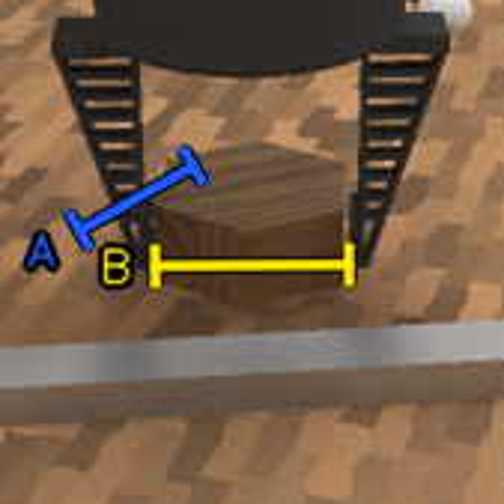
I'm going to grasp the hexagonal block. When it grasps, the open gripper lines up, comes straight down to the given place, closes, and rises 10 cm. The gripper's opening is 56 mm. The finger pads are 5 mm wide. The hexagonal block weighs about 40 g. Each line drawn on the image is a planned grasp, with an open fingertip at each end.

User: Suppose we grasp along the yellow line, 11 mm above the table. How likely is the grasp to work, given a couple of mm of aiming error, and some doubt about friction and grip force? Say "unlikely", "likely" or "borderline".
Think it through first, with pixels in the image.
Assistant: Open fingertips: [155, 265] and [349, 264]
Way in: clear.
The fingers overlap it by 15 mm from their tips.
They only catch its edge, so the first finger pushes it aside.
Answer: unlikely
